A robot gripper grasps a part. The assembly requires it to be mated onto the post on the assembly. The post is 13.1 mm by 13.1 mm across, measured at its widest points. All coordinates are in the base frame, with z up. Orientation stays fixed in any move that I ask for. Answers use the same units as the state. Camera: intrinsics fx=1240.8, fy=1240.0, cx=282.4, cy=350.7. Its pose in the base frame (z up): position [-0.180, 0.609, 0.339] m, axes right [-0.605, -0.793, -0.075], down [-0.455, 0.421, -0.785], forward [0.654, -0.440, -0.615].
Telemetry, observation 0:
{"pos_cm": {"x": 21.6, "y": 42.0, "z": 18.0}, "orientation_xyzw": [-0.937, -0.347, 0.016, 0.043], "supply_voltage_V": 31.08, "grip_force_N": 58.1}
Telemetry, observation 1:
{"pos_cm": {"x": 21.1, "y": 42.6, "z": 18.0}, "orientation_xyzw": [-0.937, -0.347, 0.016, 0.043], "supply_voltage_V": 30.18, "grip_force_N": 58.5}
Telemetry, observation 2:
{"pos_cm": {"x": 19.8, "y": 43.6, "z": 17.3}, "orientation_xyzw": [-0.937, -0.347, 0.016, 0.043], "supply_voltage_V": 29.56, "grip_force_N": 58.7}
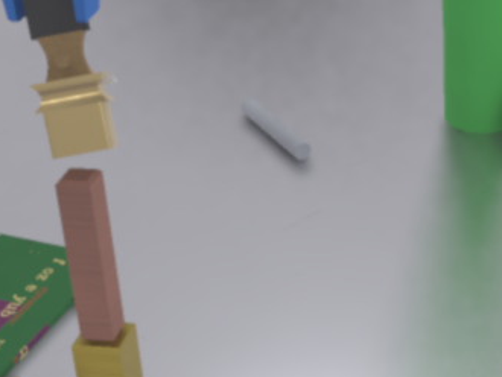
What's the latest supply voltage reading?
29.56 V
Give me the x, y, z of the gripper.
{"x": 19.8, "y": 43.6, "z": 17.3}
